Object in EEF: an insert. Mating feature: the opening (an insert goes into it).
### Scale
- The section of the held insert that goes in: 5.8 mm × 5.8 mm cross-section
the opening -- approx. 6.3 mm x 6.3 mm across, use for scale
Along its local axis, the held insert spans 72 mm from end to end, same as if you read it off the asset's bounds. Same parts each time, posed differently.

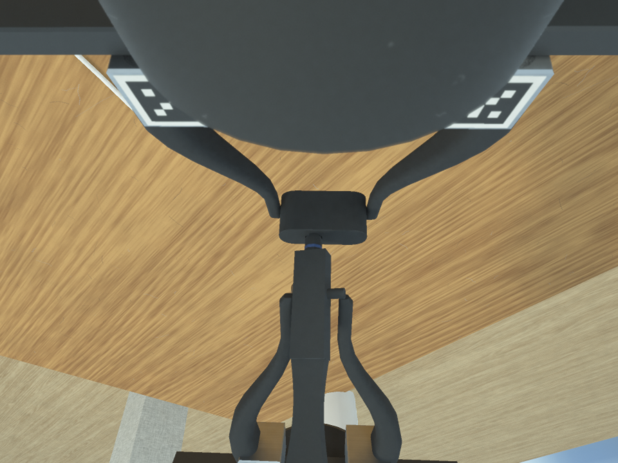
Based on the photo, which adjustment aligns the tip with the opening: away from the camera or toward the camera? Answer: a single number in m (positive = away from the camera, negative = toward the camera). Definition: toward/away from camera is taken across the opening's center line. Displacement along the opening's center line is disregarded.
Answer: 0.0029
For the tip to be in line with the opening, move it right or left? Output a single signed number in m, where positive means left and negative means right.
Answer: 0.0000

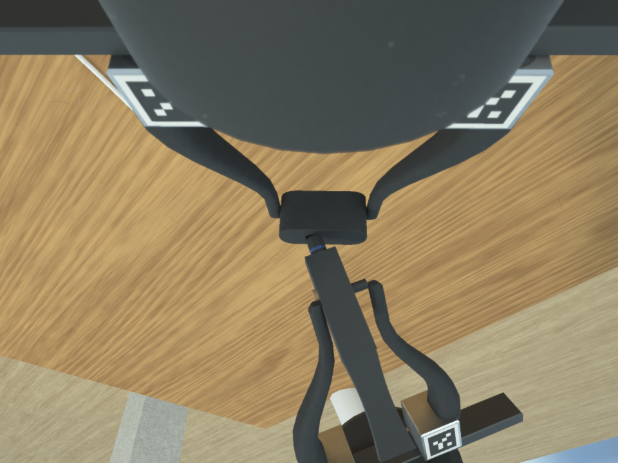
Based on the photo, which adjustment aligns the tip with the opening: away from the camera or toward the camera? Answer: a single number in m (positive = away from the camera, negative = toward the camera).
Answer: 0.0043
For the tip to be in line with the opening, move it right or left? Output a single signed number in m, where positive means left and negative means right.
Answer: -0.0002

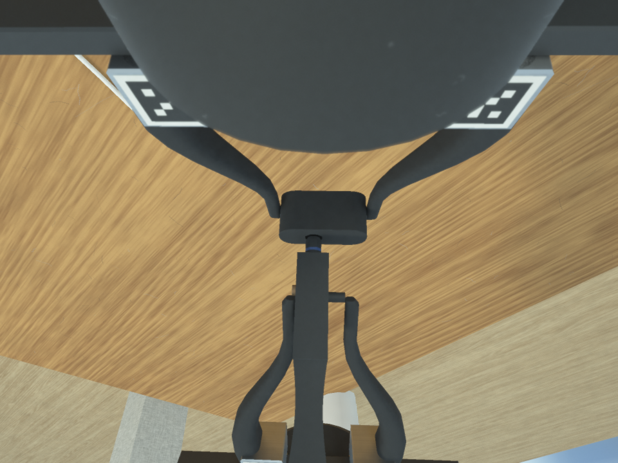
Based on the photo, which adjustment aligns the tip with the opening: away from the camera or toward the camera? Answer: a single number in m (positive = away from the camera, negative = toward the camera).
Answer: 0.0000
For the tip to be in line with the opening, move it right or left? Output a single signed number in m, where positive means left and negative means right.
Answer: 0.0000

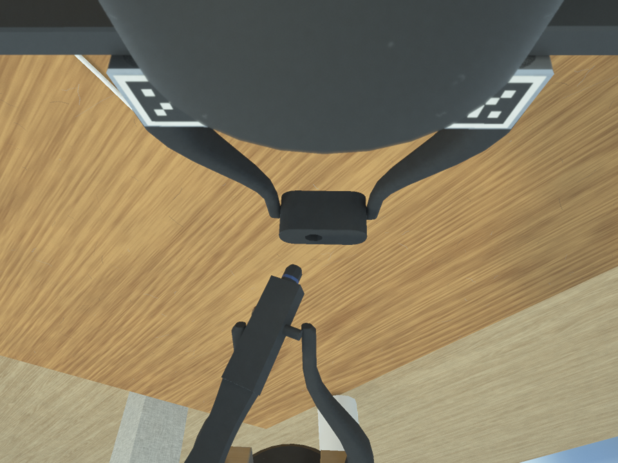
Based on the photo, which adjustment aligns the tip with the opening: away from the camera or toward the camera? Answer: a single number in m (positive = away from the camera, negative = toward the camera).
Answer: 0.0003
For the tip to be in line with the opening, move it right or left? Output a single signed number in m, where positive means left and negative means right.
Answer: -0.0060

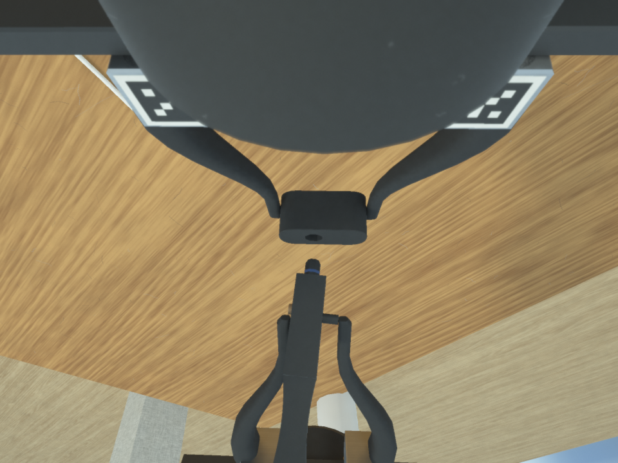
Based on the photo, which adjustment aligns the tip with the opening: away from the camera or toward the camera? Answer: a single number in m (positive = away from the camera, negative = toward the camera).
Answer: -0.0107
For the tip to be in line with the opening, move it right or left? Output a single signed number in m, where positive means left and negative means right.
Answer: 0.0002

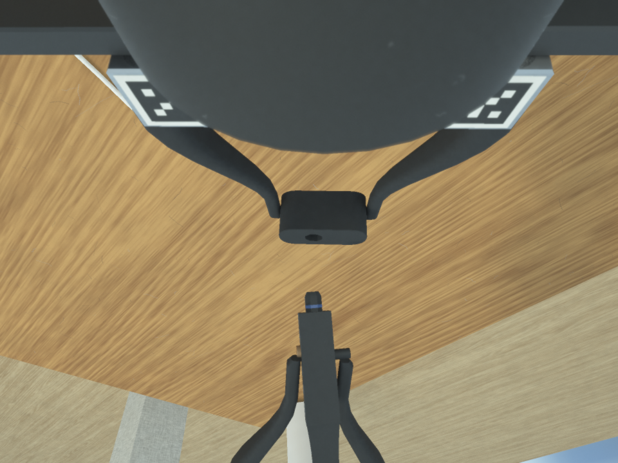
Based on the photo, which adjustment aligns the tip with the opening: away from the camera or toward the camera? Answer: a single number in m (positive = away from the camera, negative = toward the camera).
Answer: -0.0022
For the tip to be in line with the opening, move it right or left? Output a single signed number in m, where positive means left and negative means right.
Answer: 0.0001

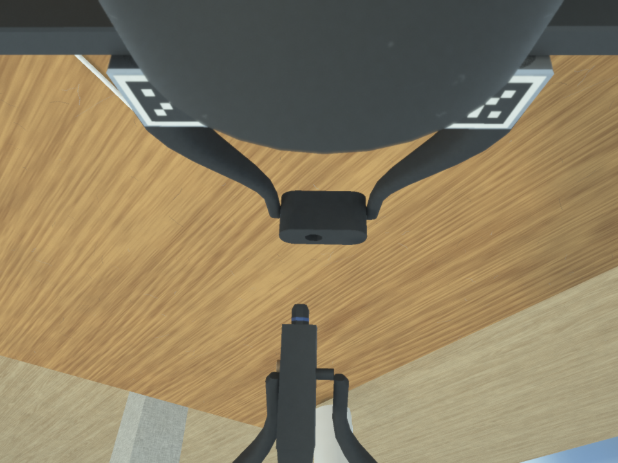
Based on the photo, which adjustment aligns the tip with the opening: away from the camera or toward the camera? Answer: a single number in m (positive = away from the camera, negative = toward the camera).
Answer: 0.0008
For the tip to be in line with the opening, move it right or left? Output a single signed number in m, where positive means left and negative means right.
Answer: -0.0039
